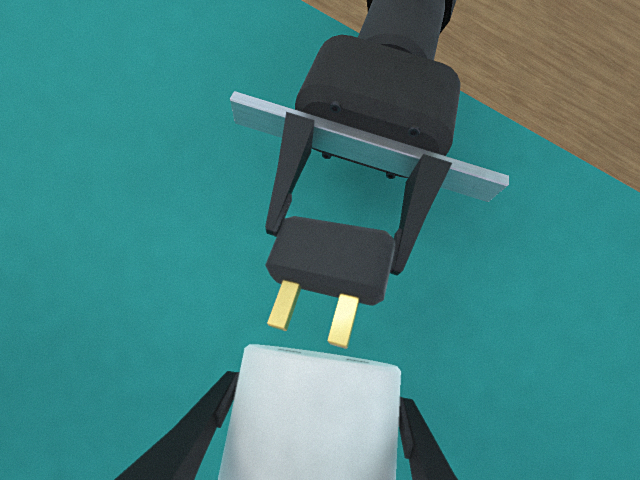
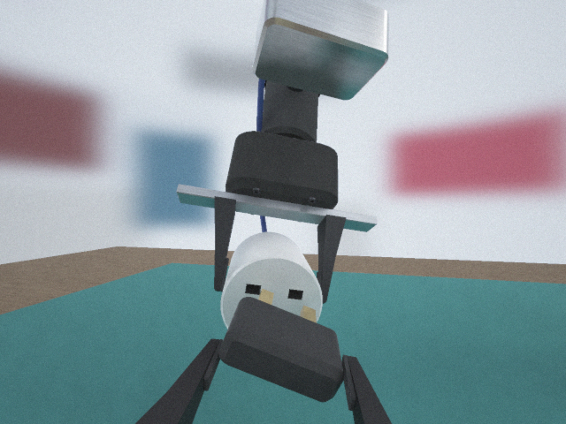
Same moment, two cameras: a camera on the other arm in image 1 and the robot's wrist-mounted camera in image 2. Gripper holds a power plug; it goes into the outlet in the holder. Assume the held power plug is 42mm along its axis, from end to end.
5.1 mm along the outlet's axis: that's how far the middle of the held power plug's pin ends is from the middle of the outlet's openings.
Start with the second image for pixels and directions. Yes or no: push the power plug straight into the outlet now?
No. Swing the power plug's tail end 11° right and 3° to the near side, pivoting on its leading end. Roll it 12° counterclockwise, as seen from its tail end. Shift the power plug 0.53 cm left and 0.41 cm to the near side. Then push it straight in.
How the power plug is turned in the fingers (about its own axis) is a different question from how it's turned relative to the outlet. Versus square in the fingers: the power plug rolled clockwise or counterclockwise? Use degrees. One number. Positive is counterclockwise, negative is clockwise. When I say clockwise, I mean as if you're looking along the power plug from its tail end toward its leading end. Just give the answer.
-17
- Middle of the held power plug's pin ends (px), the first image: (306, 336)
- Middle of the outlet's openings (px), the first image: (323, 355)
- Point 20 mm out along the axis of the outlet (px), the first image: (330, 294)
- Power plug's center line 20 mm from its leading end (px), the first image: (323, 282)
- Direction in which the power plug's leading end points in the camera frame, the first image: [-0.29, 0.86, -0.42]
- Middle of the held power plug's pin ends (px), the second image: (287, 301)
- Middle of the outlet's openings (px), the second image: (274, 292)
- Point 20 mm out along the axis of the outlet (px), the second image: (277, 312)
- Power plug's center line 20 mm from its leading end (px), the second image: (284, 328)
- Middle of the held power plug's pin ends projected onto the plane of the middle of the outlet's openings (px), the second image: (286, 297)
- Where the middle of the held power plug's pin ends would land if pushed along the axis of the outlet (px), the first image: (303, 352)
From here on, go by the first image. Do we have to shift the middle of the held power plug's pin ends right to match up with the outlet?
Yes
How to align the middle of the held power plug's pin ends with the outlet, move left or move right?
Right
